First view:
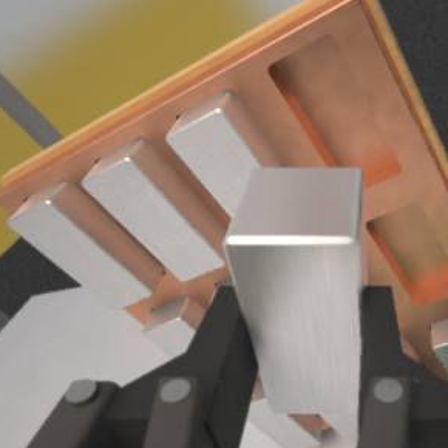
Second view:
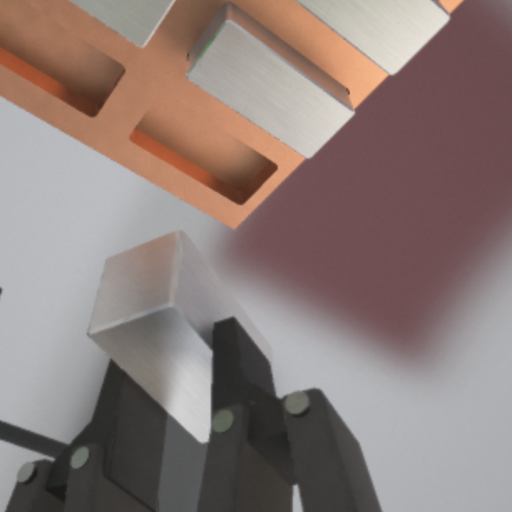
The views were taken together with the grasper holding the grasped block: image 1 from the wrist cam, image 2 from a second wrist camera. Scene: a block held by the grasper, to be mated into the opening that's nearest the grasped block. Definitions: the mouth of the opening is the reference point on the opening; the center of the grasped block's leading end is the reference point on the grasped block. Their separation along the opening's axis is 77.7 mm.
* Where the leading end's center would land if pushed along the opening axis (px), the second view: [205, 154]
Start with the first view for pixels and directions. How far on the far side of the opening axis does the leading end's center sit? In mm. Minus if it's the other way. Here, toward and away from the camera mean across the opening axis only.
-1
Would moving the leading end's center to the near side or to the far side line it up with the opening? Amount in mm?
1 mm to the far side
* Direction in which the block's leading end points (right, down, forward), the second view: [0.04, -0.64, 0.77]
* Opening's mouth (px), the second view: [204, 153]
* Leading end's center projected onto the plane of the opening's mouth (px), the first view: [339, 122]
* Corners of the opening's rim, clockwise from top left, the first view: [264, 67], [331, 31], [404, 172], [346, 197]
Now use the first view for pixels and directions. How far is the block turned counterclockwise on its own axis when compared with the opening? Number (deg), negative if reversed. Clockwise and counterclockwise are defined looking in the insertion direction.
-26
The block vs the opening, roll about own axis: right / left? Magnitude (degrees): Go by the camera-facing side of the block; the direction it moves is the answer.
26 deg right
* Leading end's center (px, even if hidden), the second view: [194, 306]
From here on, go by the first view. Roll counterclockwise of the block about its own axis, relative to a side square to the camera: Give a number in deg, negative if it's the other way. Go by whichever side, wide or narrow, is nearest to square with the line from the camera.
+12
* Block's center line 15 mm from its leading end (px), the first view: [311, 309]
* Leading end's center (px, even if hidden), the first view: [318, 265]
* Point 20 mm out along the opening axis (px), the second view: [202, 183]
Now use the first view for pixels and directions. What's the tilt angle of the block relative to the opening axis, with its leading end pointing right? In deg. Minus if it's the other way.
0
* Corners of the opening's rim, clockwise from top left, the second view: [161, 90], [280, 166], [241, 206], [126, 139]
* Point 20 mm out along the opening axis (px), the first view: [335, 151]
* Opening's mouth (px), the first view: [339, 123]
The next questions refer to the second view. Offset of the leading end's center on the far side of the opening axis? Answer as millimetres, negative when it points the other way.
+1
